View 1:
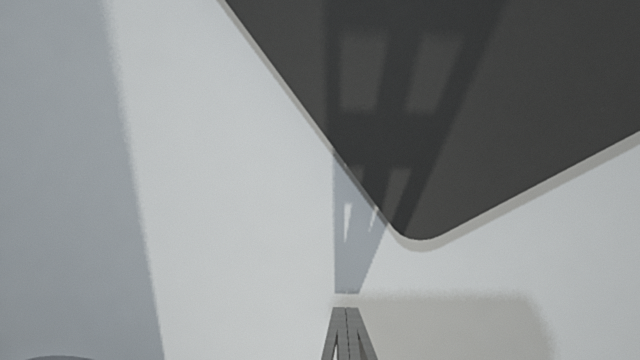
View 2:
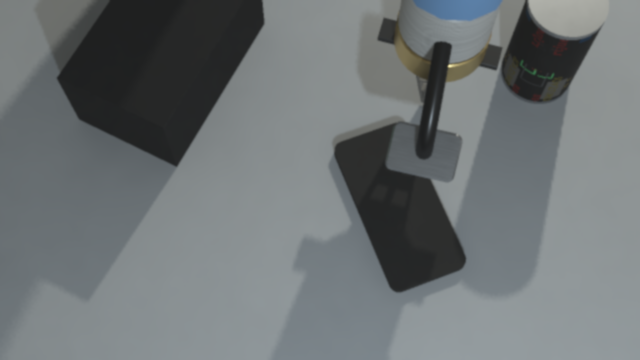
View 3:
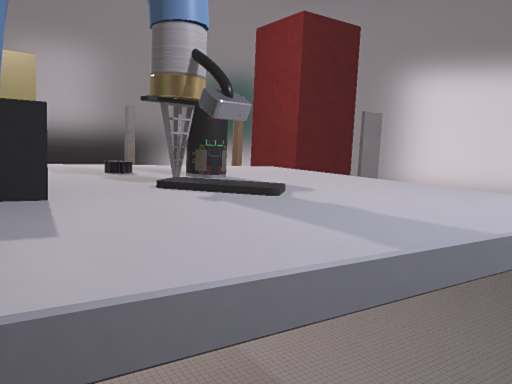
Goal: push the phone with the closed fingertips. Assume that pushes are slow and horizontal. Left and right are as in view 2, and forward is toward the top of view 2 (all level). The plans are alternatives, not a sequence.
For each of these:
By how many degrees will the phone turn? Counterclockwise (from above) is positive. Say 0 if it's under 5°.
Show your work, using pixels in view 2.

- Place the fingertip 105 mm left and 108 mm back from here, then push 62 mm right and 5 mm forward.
Center of mass: [398, 204]
Path: [311, 211] to [381, 206]
The line of the push goes through the center of mass.
That leaves almost no lever to turn it.
Answer: 0

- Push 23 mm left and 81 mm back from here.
Center of mass: [398, 204]
Path: [425, 100] to [403, 182]
Looking along the push, its line passes 1 mm right of the center of mass.
The fingertip meets that side 53° from head-on, so it slides along it, and the force ends up right of the center of mass.
That turns it counterclockwise.
Answer: 16

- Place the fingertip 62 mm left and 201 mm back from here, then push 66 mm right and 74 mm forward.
Center of mass: [398, 204]
Path: [362, 315] to [436, 232]
Looking along the push, its line passes 41 mm right of the center of mass.
Pushing on the right turns it counterclockwise.
Answer: 29

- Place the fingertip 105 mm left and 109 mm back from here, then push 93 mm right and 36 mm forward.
Center of mass: [398, 204]
Path: [310, 211] to [415, 174]
Looking along the push, its line passes 22 mm left of the center of mass.
Pushing on the left turns it clockwise.
Answer: -39

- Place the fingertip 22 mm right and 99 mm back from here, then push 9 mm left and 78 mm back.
Center of mass: [398, 204]
Path: [455, 201] to [449, 287]
Looking along the push, its line passes 50 mm left of the center of mass.
Pushing on the left turns it clockwise.
Answer: -12

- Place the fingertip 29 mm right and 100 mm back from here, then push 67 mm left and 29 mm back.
Center of mass: [398, 204]
Path: [463, 203] to [387, 234]
Looking along the push, its line passes 21 mm left of the center of mass.
Pushing on the left turns it clockwise.
Answer: -36
